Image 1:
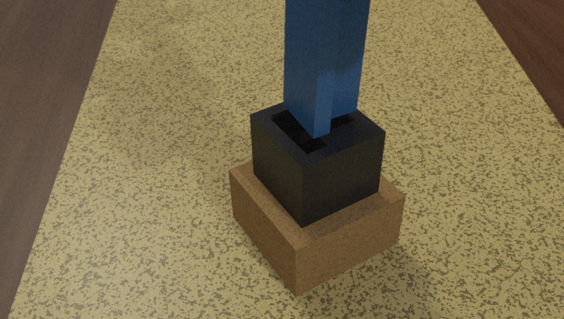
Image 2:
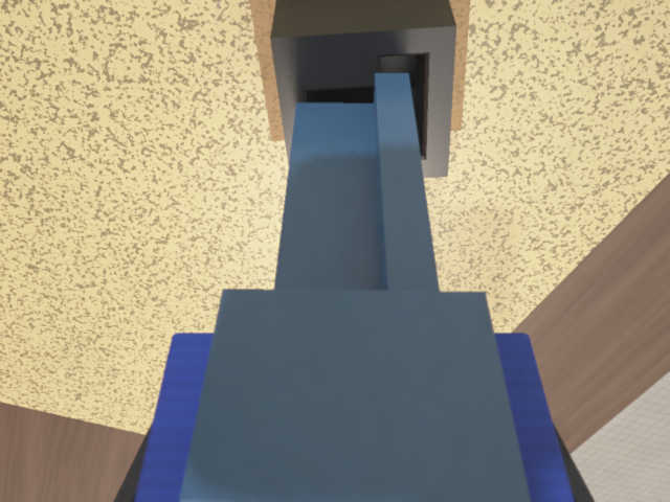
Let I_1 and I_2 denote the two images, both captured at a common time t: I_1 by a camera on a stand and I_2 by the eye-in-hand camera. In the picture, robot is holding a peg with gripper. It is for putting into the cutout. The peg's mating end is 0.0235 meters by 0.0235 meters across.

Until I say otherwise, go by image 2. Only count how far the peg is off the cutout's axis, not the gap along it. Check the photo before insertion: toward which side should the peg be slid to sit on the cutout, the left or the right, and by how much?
The right, 3.5 mm
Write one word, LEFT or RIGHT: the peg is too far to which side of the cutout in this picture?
LEFT
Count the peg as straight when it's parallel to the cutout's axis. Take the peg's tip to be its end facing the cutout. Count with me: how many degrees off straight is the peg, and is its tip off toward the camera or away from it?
2 degrees, away from the camera.
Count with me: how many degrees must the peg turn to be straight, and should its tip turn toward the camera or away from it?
2 degrees, toward the camera.
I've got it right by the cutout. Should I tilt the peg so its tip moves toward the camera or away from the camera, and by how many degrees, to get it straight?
Tip toward the camera, 2°
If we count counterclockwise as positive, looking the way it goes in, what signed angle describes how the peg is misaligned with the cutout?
-4°
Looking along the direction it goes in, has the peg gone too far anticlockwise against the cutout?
No
